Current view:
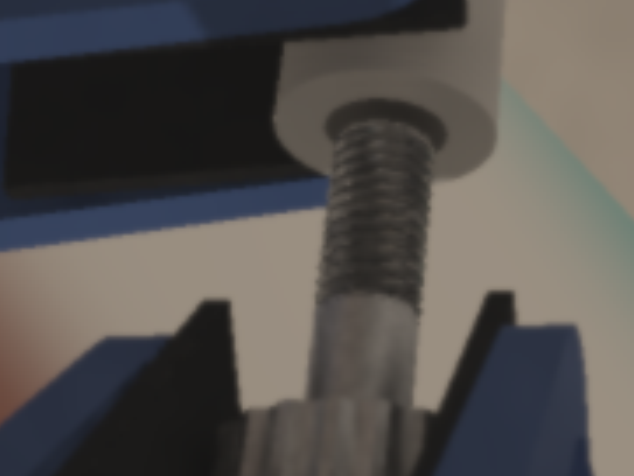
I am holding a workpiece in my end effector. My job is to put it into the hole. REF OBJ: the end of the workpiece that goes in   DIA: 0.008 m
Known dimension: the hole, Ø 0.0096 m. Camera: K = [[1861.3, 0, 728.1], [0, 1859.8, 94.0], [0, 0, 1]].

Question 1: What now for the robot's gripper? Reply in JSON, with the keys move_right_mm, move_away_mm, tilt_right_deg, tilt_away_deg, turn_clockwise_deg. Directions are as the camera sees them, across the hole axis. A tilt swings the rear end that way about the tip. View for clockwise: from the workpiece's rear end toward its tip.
{"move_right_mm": 0.0, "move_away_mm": 0.0, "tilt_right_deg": 0, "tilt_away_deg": 0, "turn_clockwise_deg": 0}
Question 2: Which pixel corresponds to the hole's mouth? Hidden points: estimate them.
[386, 131]
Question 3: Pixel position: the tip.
[384, 145]
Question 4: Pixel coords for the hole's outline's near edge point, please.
[389, 99]
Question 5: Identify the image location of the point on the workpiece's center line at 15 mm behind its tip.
[366, 317]
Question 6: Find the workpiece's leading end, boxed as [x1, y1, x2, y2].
[335, 118, 434, 170]
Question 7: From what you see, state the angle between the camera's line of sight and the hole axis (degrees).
58
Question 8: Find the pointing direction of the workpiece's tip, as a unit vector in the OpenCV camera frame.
[-0.01, -0.83, 0.55]
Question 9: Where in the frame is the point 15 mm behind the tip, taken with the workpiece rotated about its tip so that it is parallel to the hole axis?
[366, 317]
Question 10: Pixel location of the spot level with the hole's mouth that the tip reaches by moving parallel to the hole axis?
[386, 131]
